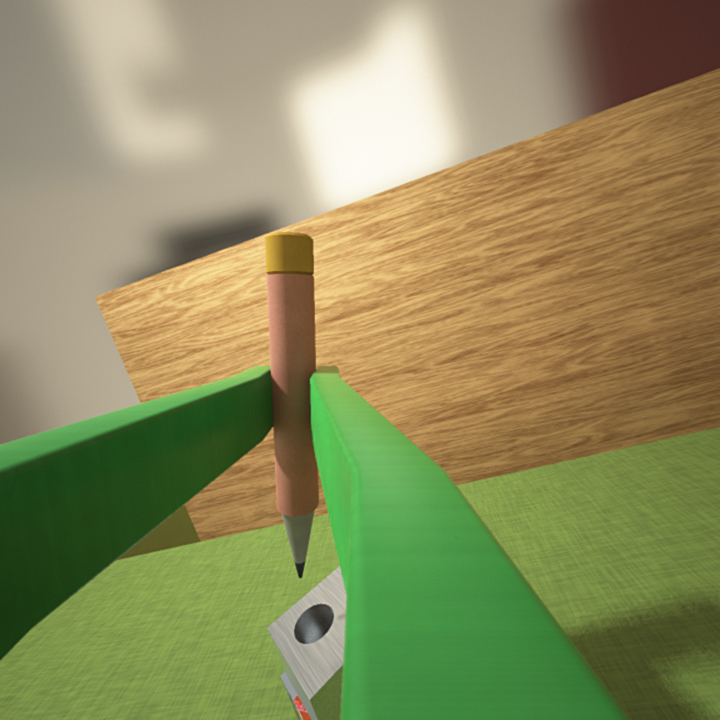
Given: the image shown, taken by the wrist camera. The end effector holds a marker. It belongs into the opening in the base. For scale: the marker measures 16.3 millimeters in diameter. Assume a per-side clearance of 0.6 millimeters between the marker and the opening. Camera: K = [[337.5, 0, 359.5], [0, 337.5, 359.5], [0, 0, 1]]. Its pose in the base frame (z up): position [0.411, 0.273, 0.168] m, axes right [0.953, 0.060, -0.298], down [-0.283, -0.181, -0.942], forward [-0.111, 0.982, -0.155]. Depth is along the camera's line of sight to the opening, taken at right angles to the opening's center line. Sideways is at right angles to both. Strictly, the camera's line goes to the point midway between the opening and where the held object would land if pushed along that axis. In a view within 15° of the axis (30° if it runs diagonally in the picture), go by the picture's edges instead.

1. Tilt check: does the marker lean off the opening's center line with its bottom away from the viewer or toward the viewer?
Away

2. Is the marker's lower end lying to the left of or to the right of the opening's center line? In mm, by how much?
Right, 1.5 mm

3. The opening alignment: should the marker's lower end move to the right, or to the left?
Left

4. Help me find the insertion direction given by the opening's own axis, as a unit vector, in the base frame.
[0.00, 0.00, -1.00]

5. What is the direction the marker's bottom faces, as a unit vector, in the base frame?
[-0.30, -0.02, -0.95]

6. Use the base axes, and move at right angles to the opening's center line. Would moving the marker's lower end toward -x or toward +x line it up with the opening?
-x

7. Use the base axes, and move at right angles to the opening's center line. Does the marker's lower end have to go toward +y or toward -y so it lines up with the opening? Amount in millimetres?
+y, 0.4 mm

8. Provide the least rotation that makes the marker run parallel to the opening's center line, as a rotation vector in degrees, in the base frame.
[1, -17, 0]

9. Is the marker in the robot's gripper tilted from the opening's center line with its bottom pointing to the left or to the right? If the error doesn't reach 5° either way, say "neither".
Left

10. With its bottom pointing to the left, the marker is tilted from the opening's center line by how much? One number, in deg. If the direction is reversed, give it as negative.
+16
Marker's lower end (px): (300, 576)
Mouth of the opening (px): (314, 622)
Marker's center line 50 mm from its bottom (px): (296, 462)
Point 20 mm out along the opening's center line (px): (298, 582)
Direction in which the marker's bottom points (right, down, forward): [0.00, 0.99, 0.16]
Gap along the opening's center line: 22.9 mm
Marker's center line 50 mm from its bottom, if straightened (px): (258, 467)
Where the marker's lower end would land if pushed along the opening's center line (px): (318, 622)
